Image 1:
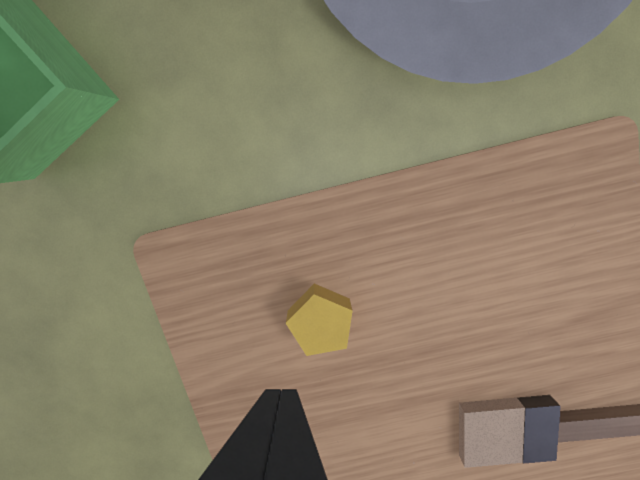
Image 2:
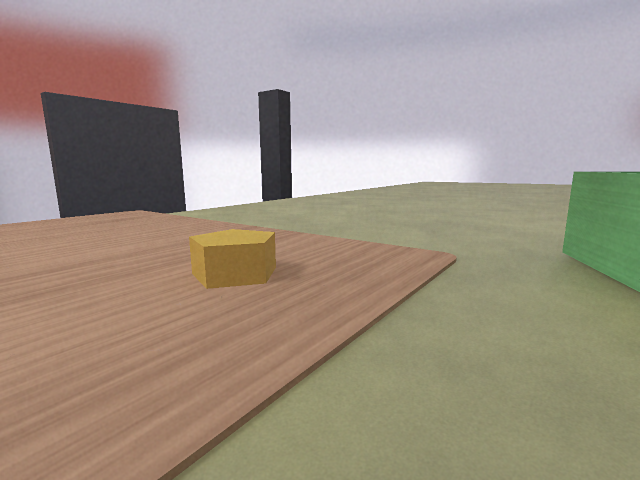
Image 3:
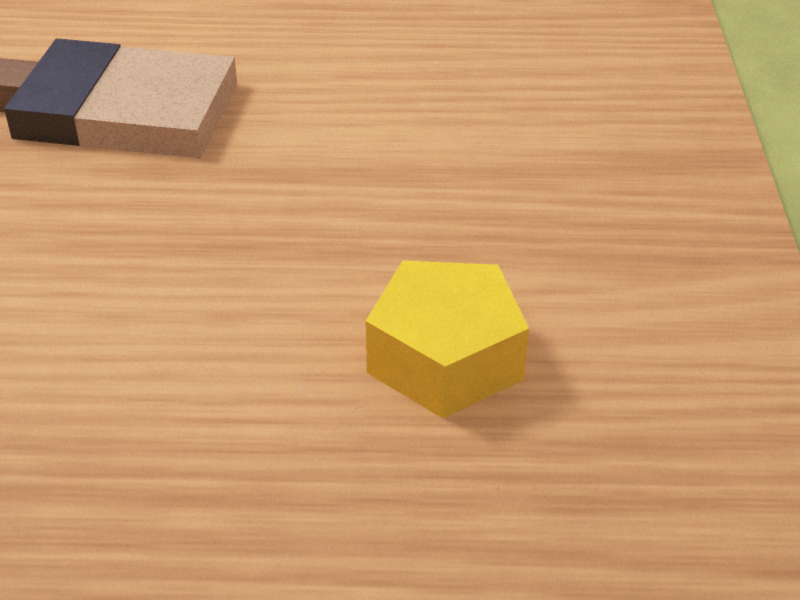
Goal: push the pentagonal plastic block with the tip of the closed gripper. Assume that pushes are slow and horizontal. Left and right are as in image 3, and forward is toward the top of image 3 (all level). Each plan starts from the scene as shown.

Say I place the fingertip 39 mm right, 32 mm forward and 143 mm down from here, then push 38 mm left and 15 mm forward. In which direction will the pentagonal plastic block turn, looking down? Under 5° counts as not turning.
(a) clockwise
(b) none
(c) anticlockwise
b

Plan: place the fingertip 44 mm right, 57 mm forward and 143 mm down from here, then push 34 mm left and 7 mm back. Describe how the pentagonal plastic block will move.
It slides along with almost no turn.
